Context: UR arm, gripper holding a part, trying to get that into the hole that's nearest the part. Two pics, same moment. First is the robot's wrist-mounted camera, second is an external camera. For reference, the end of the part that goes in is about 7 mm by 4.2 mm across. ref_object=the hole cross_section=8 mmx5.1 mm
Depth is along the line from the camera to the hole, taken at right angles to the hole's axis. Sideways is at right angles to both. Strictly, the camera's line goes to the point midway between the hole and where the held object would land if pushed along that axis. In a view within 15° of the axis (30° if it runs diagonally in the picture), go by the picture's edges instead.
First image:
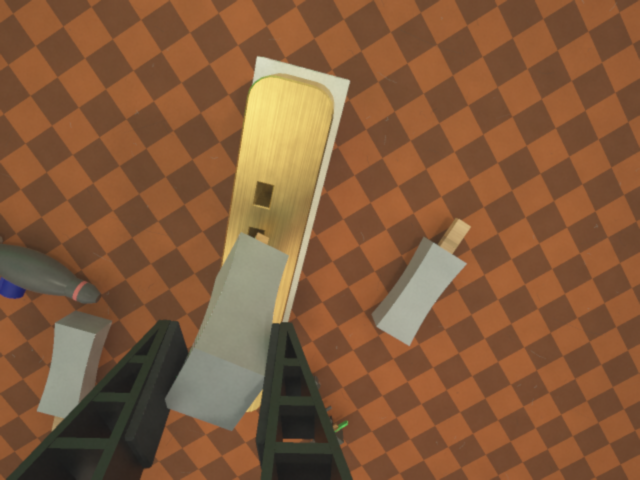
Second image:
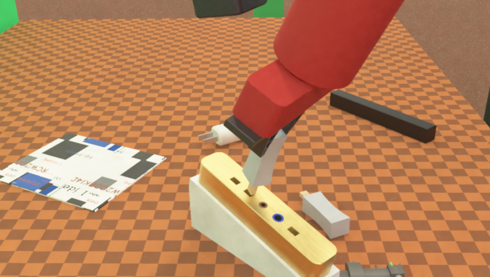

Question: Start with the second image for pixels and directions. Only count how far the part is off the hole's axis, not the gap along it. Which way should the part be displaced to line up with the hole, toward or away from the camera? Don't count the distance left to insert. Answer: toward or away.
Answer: toward

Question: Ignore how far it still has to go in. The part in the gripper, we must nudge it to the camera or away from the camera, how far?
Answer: To the camera, 1 mm.

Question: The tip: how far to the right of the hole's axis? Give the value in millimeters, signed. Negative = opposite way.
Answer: +1

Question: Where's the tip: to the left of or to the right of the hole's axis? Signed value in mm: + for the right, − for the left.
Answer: +1

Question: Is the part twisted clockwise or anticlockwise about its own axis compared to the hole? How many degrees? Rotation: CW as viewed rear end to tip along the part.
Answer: clockwise, 16°

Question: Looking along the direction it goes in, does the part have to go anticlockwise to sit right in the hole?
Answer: Yes

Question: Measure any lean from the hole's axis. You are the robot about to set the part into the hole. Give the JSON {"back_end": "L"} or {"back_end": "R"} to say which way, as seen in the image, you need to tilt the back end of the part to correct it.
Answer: {"back_end": "L"}

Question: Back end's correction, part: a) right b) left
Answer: b

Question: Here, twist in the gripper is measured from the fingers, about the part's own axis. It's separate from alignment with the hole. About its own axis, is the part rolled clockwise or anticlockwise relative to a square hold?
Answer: clockwise
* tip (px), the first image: (259, 242)
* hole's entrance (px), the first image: (255, 239)
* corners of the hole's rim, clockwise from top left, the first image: (249, 227), (264, 230), (260, 251), (245, 247)
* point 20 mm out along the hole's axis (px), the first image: (242, 267)
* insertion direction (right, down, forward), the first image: [0.04, -0.42, 0.91]
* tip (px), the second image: (251, 191)
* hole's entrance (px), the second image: (249, 192)
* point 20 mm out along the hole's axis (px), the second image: (253, 173)
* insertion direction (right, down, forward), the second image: [-0.15, 0.79, 0.60]
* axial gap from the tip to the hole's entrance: 0 mm
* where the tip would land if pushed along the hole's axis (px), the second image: (251, 192)
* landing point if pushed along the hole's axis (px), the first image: (259, 241)
